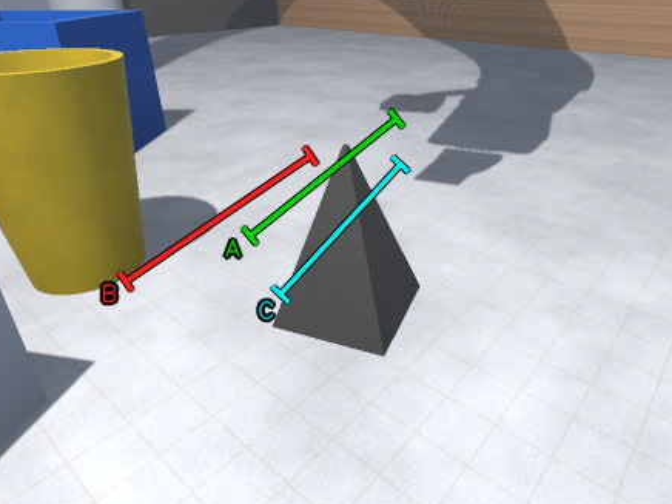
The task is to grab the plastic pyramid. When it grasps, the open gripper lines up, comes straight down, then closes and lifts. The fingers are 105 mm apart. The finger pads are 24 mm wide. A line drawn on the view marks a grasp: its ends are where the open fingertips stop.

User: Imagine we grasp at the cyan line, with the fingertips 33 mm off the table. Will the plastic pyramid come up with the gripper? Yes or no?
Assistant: Yes
